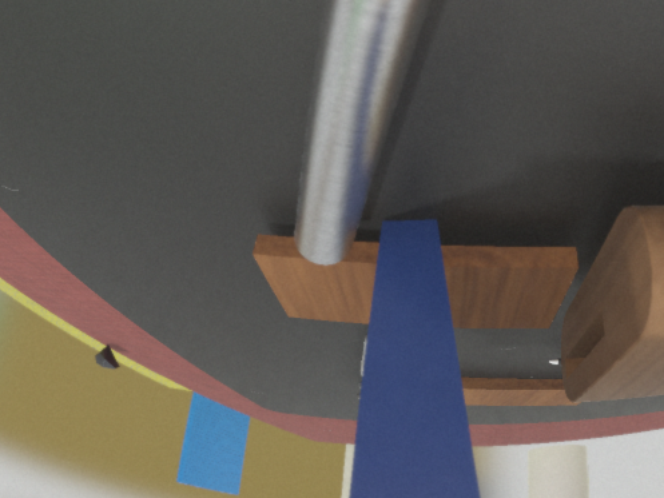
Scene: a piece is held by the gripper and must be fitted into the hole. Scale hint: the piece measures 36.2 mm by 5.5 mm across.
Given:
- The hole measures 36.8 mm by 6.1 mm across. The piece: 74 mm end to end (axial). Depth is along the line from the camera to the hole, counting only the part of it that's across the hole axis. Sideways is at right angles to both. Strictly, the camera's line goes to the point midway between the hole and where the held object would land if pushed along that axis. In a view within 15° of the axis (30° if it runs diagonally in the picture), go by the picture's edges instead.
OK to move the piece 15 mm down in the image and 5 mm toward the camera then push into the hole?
Yes. It's already straight, so go ahead.
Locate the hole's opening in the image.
(582, 348)
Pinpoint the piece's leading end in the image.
(561, 292)
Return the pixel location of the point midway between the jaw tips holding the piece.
(413, 270)
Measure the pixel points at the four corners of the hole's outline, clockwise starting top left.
(601, 309), (604, 334), (566, 379), (565, 358)
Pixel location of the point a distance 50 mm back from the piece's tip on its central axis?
(364, 287)
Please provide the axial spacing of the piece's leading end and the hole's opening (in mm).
4 mm
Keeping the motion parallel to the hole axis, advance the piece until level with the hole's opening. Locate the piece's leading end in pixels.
(577, 291)
